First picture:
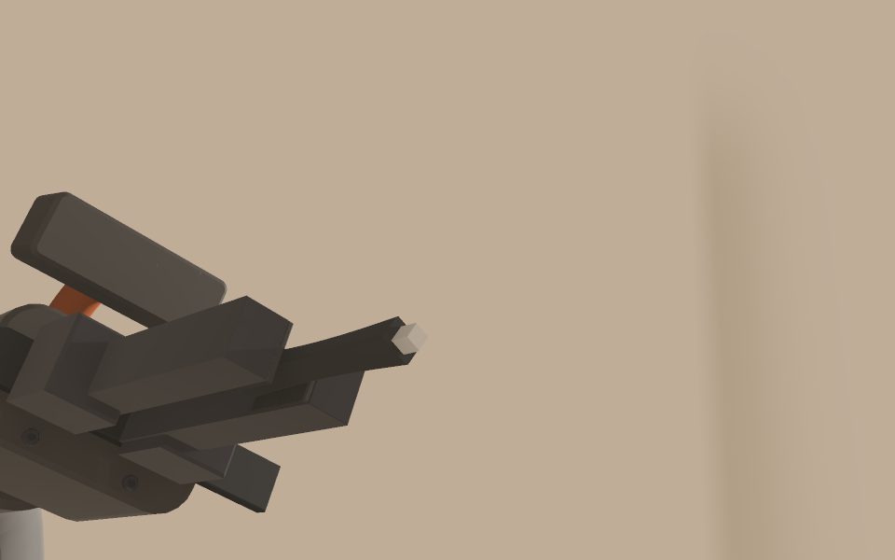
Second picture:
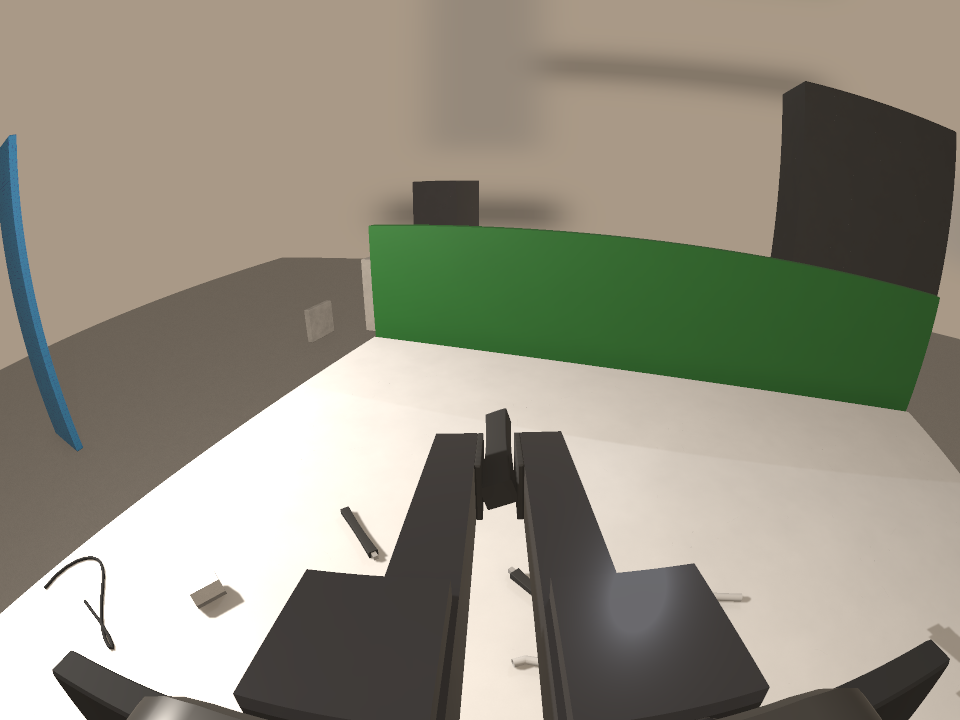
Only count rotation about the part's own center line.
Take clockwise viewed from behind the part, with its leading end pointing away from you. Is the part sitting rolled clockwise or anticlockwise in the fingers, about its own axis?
Anticlockwise
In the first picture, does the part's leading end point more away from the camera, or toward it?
Toward
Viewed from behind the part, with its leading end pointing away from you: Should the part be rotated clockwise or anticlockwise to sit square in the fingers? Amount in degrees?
Clockwise, 18 deg
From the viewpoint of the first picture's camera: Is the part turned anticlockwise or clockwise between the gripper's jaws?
Clockwise
